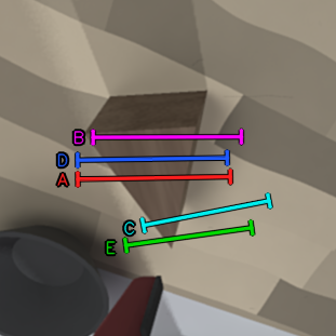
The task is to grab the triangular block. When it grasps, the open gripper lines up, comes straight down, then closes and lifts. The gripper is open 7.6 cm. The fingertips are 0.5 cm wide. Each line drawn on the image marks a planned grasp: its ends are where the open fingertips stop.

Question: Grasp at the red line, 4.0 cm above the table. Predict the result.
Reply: It's held firmly, and lifts cleanly.
